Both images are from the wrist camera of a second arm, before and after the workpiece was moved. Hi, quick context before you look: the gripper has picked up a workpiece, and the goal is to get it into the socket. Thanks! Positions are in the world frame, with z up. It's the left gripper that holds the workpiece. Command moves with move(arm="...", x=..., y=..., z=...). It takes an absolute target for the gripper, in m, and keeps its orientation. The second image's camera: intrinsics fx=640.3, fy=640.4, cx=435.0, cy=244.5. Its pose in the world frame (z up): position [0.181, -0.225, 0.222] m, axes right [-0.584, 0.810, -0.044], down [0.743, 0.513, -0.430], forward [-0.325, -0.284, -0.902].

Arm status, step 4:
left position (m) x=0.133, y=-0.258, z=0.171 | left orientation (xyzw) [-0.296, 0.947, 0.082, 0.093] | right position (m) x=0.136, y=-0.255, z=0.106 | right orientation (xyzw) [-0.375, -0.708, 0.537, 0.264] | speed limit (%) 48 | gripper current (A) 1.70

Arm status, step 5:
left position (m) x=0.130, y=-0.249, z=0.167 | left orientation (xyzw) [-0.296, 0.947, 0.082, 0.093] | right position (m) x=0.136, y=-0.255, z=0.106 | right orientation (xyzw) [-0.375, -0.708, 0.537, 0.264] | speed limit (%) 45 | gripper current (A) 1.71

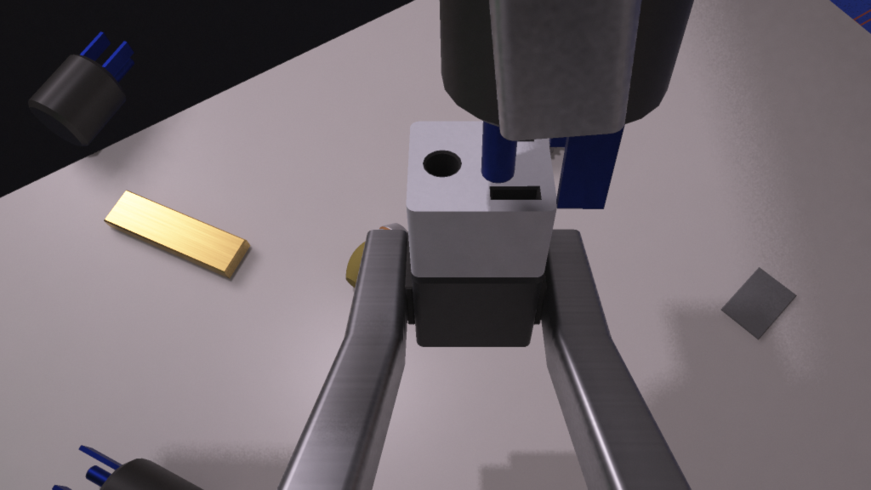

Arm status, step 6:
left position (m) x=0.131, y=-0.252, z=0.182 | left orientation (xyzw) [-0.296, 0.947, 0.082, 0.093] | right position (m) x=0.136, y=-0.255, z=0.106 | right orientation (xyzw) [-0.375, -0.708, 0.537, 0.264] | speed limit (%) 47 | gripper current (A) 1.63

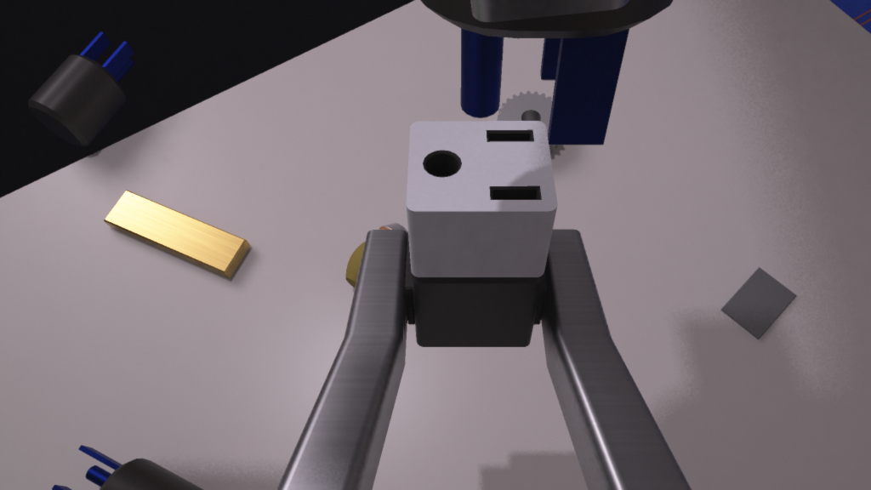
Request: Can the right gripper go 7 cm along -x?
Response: move(arm="right", x=0.066, y=-0.255, z=0.106)
